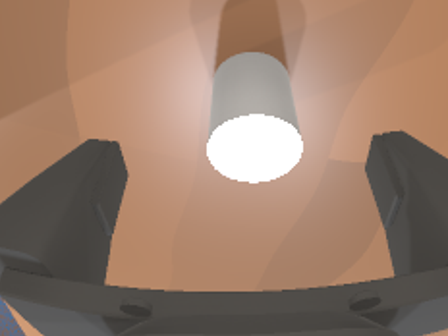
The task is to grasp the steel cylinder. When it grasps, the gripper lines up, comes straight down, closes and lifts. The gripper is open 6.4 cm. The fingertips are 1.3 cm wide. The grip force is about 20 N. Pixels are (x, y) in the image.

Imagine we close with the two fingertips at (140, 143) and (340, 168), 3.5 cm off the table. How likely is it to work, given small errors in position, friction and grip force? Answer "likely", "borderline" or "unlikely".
borderline
